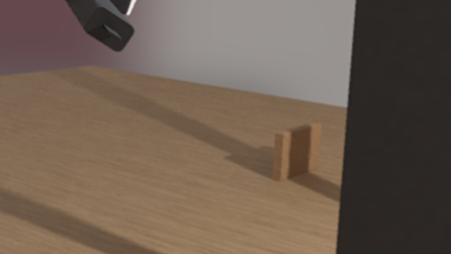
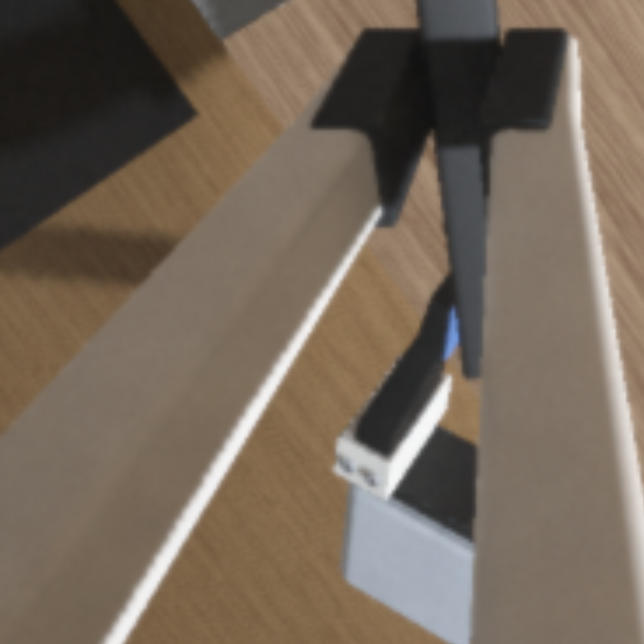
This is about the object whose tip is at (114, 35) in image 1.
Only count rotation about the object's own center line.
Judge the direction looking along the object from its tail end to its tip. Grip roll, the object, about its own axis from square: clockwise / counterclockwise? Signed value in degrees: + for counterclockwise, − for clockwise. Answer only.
17.1
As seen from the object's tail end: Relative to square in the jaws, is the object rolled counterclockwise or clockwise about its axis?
Counterclockwise
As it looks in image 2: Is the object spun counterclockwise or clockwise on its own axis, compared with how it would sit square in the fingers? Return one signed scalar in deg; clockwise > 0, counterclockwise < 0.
-17.1
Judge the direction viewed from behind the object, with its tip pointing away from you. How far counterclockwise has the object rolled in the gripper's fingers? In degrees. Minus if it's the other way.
17.1
